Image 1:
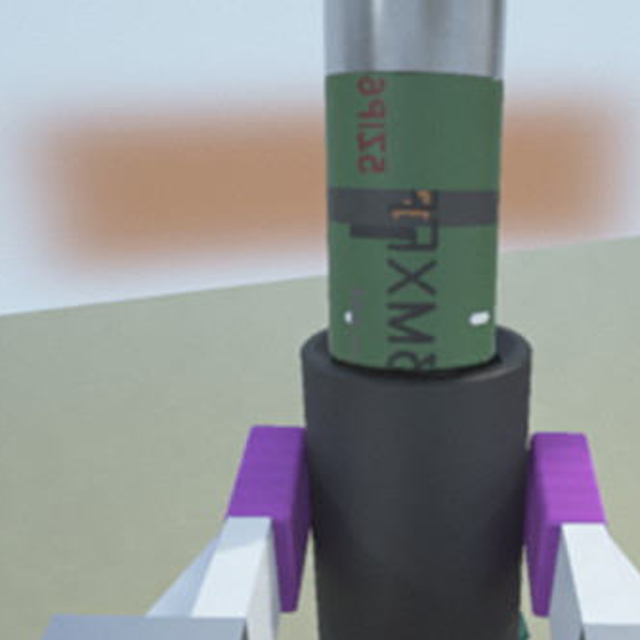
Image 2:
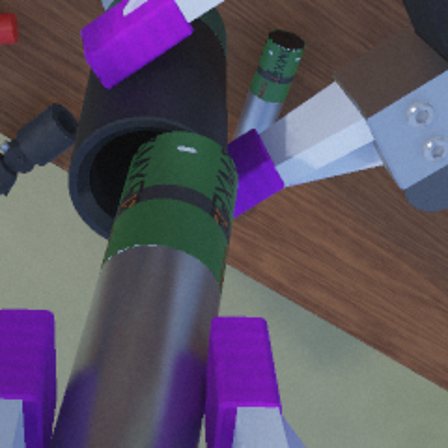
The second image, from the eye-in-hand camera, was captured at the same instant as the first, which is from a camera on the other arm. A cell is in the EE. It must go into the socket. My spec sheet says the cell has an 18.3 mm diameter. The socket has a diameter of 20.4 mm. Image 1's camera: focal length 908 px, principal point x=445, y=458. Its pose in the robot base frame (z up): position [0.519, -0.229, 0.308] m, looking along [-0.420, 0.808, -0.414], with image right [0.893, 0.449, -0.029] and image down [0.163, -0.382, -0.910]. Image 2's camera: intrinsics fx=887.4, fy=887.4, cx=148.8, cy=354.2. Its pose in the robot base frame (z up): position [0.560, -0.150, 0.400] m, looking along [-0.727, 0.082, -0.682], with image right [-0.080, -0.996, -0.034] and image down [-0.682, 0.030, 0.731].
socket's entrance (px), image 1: x=416, y=344
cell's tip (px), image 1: x=412, y=353
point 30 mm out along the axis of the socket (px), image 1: x=414, y=69
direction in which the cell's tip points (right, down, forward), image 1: [-0.02, 0.95, 0.31]
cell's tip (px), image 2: x=183, y=177
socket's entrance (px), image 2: x=147, y=189
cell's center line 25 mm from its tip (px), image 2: x=161, y=278
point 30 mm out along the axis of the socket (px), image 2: x=135, y=307
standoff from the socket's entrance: 1.0 mm
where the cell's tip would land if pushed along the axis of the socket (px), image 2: x=184, y=173
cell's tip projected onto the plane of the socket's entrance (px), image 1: x=412, y=362
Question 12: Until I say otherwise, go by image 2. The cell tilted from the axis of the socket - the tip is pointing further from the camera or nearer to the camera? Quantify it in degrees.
3 deg nearer
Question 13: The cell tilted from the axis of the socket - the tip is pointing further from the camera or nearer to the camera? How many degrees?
3 deg nearer
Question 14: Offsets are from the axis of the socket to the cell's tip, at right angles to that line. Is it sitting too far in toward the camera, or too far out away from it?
Too far in toward the camera
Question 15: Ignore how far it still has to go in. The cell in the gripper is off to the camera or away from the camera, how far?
To the camera, 3.7 mm.
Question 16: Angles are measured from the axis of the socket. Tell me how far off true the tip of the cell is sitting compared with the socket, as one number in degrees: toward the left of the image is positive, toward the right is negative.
-6°
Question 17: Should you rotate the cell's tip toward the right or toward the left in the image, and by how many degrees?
Toward the left, 6°
